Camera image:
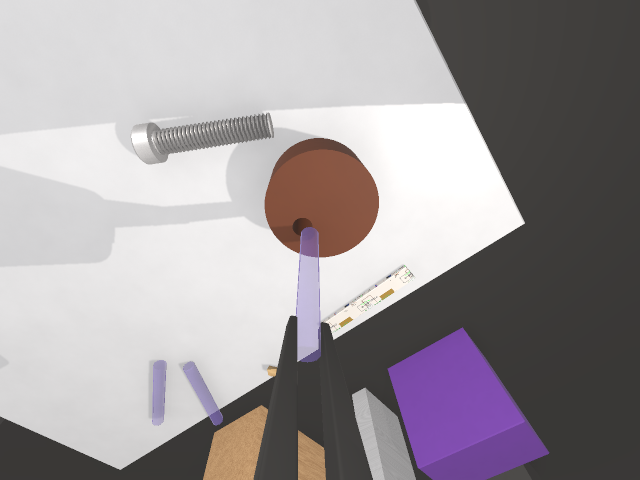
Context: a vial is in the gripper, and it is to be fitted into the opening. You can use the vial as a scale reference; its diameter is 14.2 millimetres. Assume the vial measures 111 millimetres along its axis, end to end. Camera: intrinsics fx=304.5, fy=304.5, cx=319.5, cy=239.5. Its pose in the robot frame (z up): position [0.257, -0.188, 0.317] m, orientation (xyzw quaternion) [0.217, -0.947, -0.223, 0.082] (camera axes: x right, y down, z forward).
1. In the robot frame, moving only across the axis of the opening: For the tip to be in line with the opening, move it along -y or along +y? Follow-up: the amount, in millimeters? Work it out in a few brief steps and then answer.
Move right ≈ -5.5 mm, along [-0.89, -0.46, 0.00]
Move farther from the camera ≈ -5.2 mm, along [-0.46, 0.89, 0.00]
y: -5.5 × -0.46 + -5.2 × 0.89 = -2.1 mm
Answer: -y, 2.1 mm
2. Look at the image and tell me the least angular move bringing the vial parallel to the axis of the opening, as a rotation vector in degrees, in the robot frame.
[8, 1, 0]
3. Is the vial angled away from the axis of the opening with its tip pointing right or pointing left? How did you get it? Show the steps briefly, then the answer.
Tip at (309, 233)
50 mm back along its center line: (308, 274)
If it were straight, that would be at (311, 267)
The difference has a component of 3.2 px left
At about 1.5 px/mm, that's 3.2 / 1.5 = 2.1 mm
Its rear end leans asin(2.1 / 50) = 2° that way, so its tip points right
Answer: Right
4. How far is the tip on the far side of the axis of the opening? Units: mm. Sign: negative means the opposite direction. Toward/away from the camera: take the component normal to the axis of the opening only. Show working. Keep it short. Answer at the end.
Tip at (309, 233), opening at (302, 227)
Gap along the axis ≈ 2.5 mm
Pushed straight in, it lands at (309, 232)
Its miss has a component of 5.8 px farther from the camera
Scale that way ≈ 1.11 px/mm
Offset = 5.8 / 1.11 = 5.2 mm
Answer: 5.2
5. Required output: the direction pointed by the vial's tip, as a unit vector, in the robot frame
[0.02, -0.13, -0.99]
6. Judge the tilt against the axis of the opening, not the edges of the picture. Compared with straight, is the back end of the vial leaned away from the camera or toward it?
Away from the camera
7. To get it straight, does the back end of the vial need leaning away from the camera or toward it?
Toward the camera
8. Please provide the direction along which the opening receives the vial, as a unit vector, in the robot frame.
[0.00, 0.00, -1.00]
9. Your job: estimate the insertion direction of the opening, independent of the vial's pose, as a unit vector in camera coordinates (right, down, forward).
[-0.06, -0.46, 0.89]
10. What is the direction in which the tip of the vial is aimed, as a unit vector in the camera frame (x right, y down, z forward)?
[-0.02, -0.57, 0.82]
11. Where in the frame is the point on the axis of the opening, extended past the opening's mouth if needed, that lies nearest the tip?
(302, 228)
